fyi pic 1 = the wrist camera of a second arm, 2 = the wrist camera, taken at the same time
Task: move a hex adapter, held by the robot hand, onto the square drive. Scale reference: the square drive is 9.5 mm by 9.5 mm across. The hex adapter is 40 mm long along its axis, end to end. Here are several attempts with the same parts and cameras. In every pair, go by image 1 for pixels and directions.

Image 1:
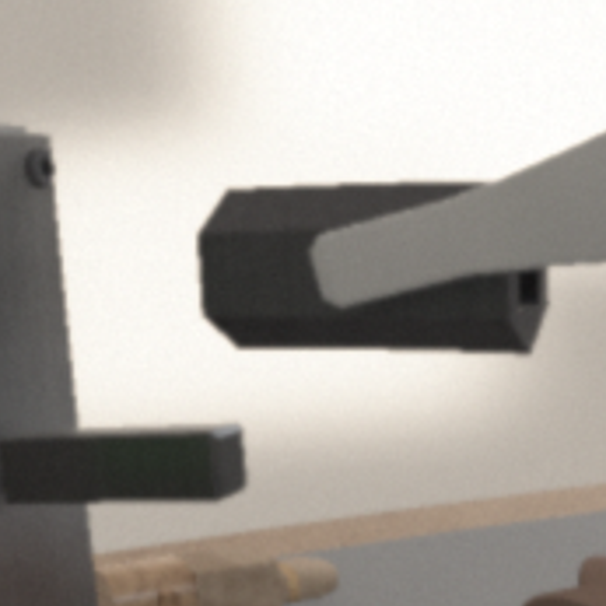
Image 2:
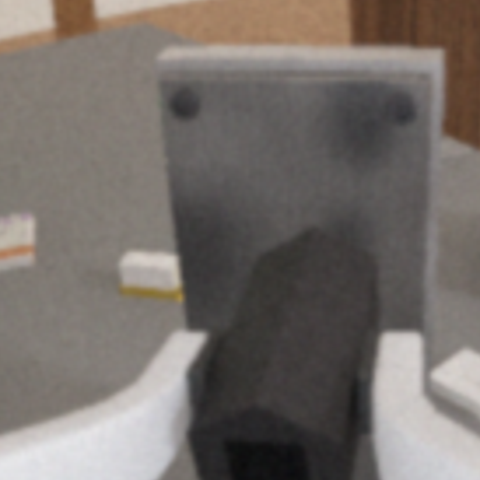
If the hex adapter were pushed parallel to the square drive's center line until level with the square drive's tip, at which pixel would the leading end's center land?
(225, 269)

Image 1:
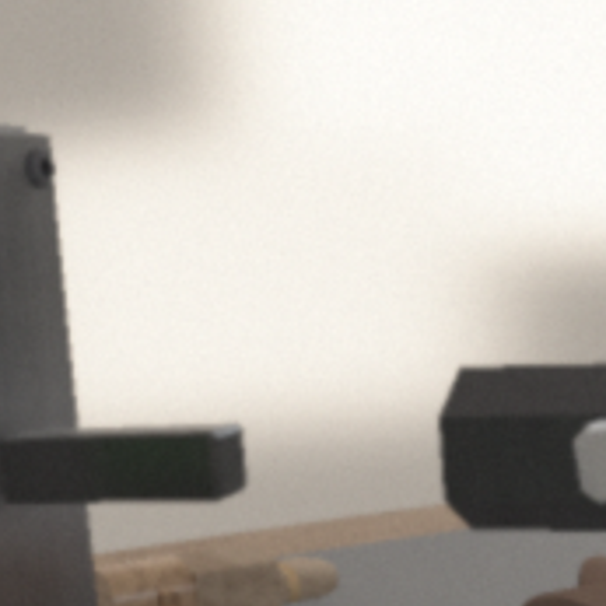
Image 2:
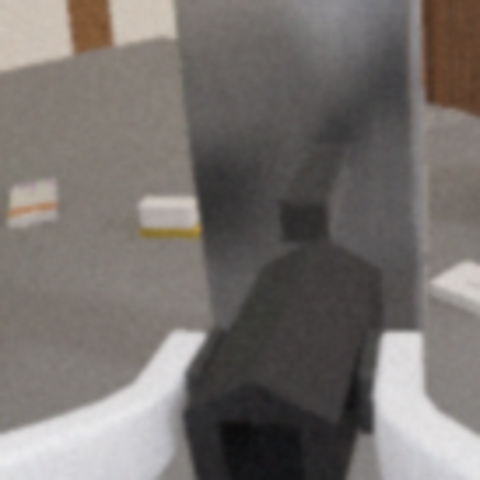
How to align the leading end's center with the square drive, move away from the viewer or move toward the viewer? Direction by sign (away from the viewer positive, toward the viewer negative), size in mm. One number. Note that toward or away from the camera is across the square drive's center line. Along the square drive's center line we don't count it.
-8.4
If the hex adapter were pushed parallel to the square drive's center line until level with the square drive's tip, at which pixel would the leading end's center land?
(259, 450)

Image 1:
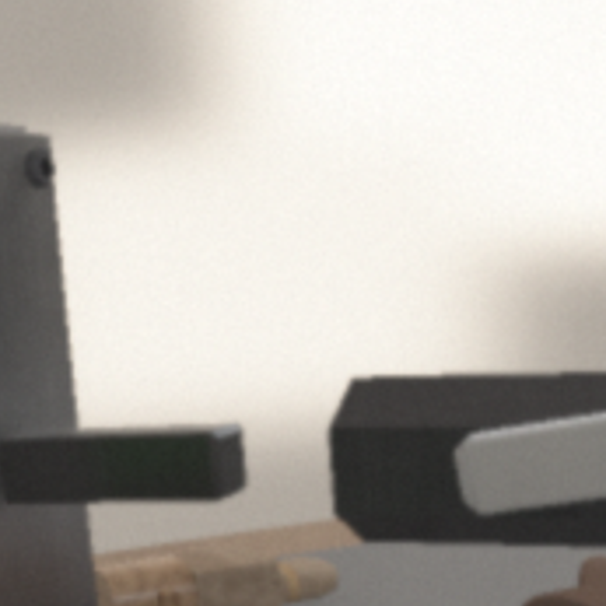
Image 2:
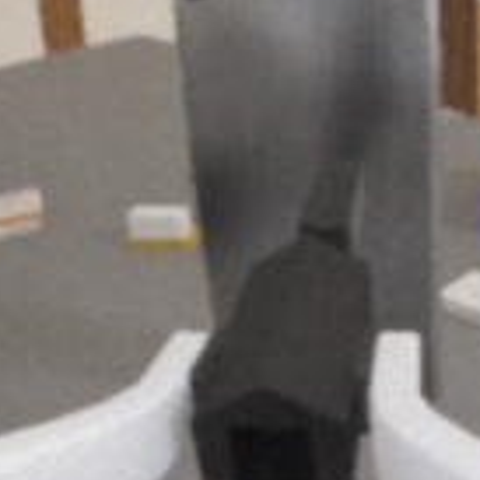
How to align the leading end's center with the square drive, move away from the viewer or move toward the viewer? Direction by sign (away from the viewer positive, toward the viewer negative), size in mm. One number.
0.0
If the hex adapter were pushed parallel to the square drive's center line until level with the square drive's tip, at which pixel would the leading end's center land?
(233, 461)

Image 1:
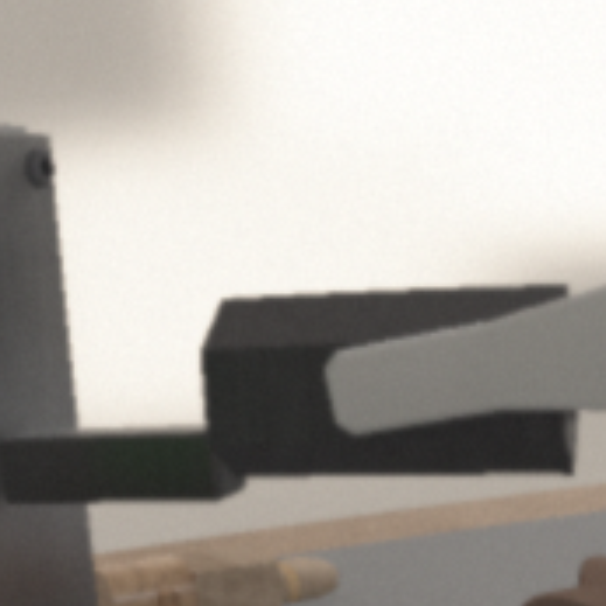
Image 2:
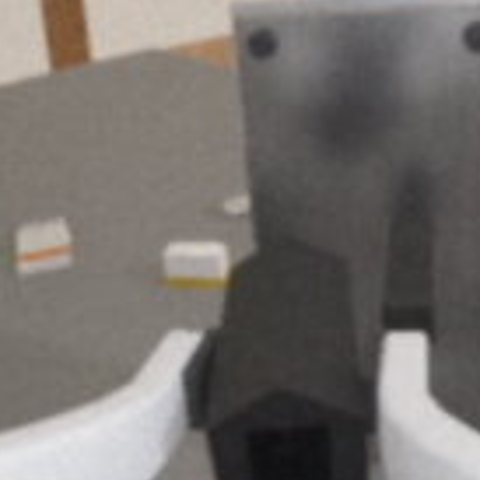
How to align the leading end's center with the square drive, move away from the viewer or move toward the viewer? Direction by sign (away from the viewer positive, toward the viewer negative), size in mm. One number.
19.8
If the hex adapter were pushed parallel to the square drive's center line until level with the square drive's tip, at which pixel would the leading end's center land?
(160, 391)

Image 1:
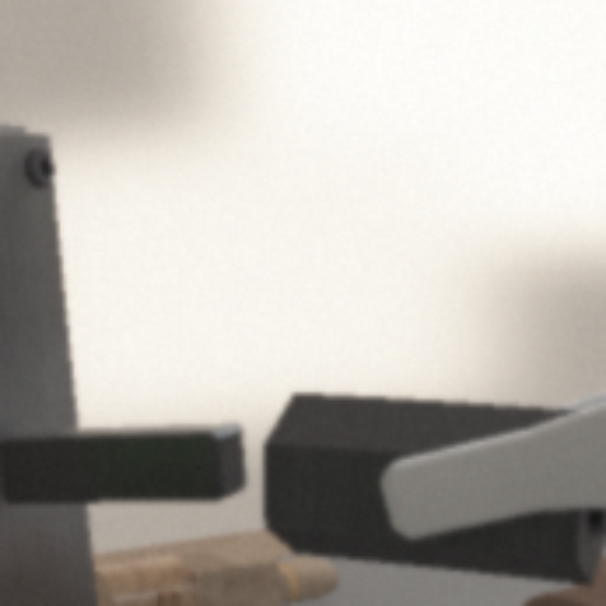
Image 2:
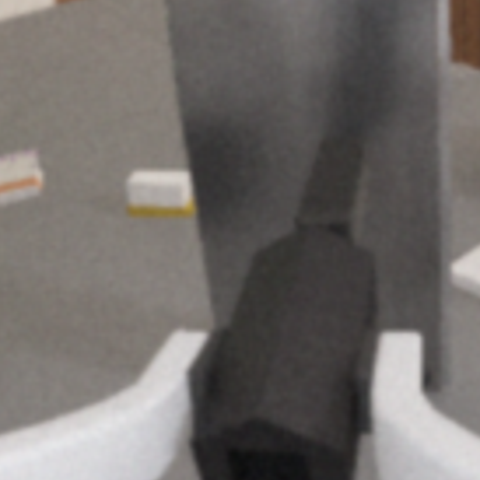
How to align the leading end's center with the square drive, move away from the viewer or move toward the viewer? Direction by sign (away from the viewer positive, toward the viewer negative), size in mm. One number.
-0.1
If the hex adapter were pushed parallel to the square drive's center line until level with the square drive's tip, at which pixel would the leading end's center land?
(234, 474)

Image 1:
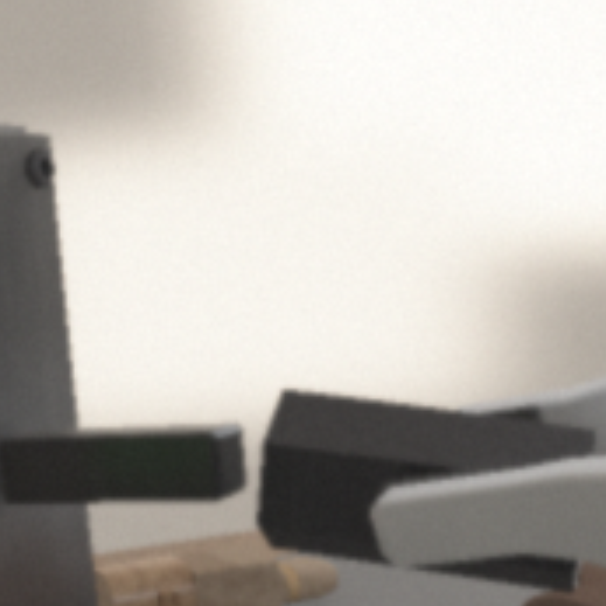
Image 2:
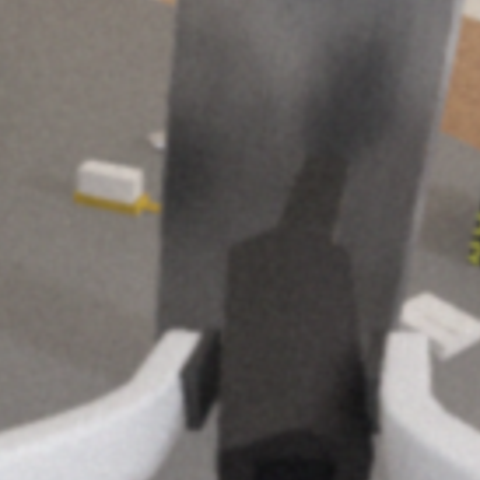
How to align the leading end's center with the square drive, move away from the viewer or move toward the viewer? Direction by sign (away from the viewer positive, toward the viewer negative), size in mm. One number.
1.2
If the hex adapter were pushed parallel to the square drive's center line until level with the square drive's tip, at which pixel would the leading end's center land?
(229, 469)
